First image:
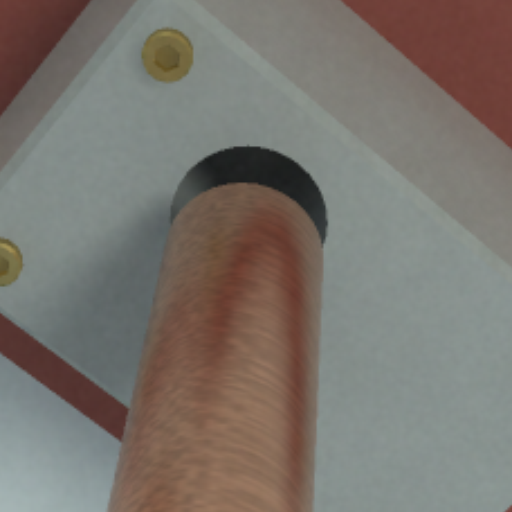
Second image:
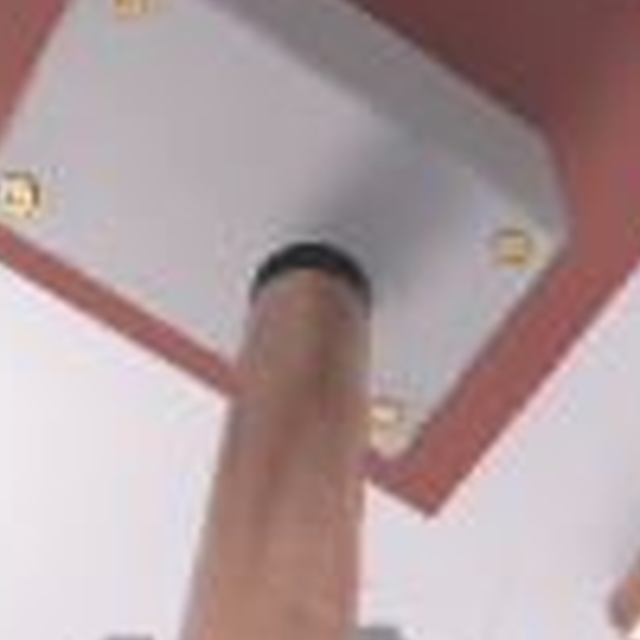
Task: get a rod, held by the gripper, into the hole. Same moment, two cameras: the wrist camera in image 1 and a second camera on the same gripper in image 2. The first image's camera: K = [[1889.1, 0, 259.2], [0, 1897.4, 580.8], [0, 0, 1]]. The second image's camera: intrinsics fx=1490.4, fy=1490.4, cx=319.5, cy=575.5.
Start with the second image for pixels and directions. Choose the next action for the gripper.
It's lined up and straight, so guide it straight in.
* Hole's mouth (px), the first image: (248, 222)
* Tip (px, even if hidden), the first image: (244, 251)
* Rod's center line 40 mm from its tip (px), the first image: (220, 443)
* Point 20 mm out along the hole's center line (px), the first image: (238, 303)
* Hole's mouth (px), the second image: (311, 301)
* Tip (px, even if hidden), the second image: (308, 323)
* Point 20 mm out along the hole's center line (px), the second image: (303, 366)
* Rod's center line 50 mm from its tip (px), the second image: (283, 524)
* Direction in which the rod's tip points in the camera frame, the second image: [0.05, -0.55, 0.84]
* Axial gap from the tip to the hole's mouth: 7.3 mm
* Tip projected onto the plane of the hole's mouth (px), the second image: (311, 301)
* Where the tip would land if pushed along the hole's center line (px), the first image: (248, 223)
